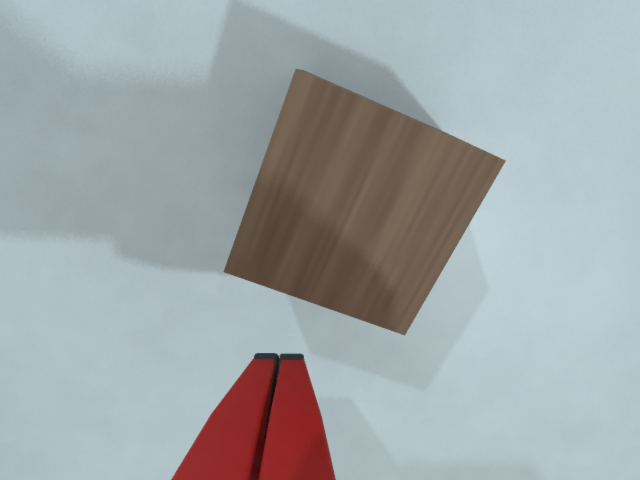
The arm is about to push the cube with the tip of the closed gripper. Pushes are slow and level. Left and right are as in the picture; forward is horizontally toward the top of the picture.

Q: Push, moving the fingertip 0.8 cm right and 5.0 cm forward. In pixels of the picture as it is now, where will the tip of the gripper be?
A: (305, 211)

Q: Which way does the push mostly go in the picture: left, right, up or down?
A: up

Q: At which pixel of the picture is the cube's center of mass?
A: (349, 190)

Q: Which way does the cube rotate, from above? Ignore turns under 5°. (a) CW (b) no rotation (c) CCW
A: a

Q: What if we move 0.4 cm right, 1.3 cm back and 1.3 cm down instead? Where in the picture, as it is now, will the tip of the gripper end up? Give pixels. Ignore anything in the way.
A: (295, 377)

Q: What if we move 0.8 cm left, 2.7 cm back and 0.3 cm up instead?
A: (257, 446)
